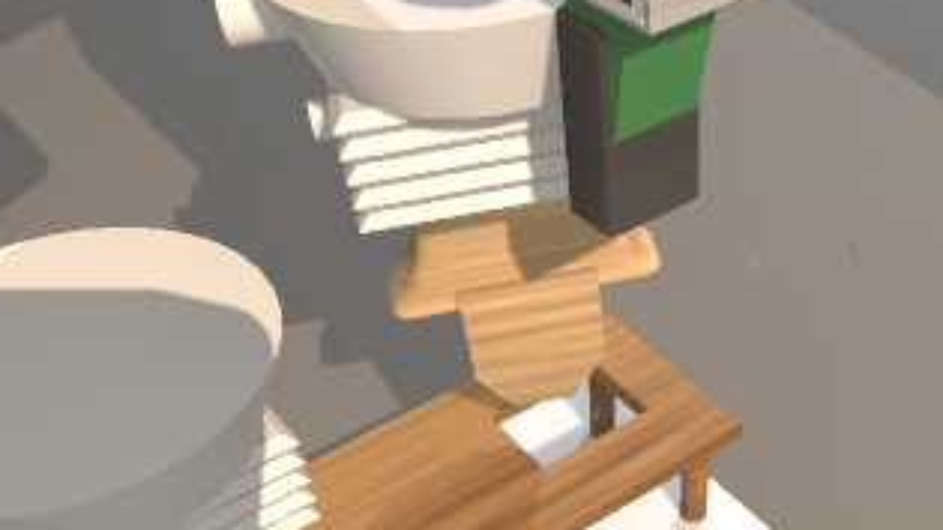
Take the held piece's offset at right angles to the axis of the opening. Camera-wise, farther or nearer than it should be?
Nearer

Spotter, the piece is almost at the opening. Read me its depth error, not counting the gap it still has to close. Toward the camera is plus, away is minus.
+2 mm

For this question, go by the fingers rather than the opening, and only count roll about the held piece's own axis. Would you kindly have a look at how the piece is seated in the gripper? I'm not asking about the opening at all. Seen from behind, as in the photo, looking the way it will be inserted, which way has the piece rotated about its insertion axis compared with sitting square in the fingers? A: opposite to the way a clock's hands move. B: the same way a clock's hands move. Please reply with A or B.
B

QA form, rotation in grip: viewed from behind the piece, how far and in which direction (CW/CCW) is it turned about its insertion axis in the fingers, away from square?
27° CW

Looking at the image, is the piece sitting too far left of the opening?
Yes

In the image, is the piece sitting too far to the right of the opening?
No

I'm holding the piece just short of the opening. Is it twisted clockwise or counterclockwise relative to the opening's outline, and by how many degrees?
Clockwise, 27 degrees.

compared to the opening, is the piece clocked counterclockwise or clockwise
clockwise

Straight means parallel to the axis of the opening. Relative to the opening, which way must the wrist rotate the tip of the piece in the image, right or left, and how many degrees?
Left, 3 degrees

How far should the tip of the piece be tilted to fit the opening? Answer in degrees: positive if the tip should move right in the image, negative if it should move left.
-3°
